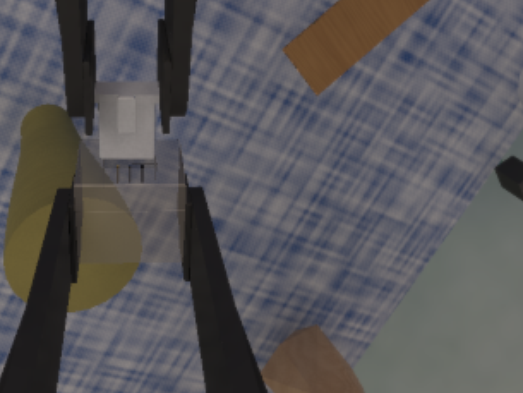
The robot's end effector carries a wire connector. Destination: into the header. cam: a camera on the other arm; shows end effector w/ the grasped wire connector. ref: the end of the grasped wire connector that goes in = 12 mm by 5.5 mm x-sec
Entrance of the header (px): (130, 160)
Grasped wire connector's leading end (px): (127, 152)
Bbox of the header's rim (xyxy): [103, 153, 156, 168]
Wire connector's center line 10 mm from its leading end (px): (127, 113)
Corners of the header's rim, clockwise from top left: (104, 153), (155, 153), (156, 167), (103, 168)
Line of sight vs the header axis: 55 deg
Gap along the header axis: 9.2 mm
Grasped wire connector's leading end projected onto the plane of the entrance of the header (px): (127, 186)
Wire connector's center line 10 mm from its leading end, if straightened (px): (127, 113)
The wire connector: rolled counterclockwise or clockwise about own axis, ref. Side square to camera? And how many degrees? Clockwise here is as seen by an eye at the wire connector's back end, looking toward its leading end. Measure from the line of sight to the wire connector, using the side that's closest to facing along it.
2 deg clockwise
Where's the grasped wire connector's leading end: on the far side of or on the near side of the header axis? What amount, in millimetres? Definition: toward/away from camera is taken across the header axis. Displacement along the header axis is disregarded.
10.1 mm to the near side
